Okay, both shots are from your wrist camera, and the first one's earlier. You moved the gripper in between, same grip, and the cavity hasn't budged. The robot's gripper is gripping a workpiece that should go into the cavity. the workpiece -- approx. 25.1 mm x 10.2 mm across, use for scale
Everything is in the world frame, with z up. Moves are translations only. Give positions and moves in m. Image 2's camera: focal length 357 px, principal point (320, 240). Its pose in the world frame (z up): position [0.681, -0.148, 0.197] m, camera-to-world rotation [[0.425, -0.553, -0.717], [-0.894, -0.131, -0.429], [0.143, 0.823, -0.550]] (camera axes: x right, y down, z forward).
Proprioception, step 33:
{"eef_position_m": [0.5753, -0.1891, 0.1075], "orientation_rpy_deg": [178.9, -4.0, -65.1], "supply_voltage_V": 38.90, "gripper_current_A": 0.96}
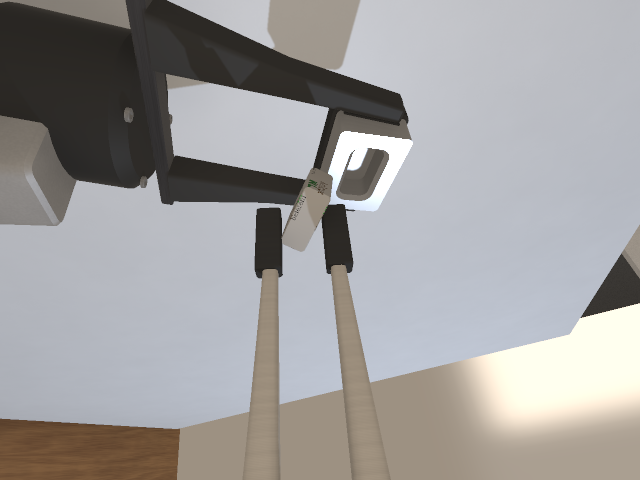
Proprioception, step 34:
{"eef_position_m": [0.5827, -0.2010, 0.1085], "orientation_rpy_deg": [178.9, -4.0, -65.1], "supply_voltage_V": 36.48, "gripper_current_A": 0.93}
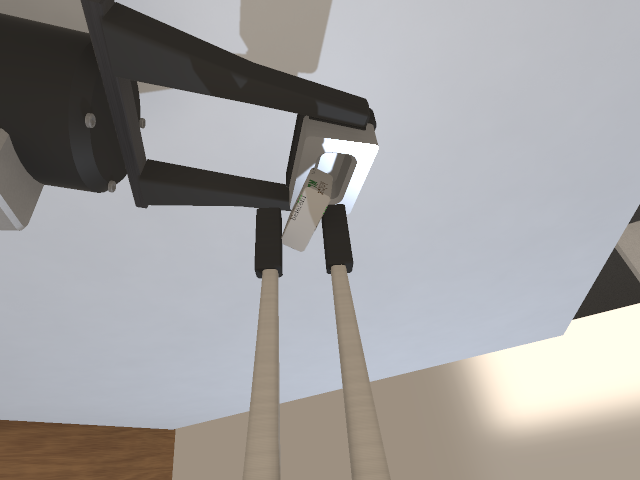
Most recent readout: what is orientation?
[178.9, -4.0, -65.1]
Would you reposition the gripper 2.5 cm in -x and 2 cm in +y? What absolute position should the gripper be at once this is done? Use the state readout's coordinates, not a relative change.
[0.5577, -0.1810, 0.1085]
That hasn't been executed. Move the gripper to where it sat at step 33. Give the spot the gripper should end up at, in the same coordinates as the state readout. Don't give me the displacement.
[0.5753, -0.1891, 0.1075]
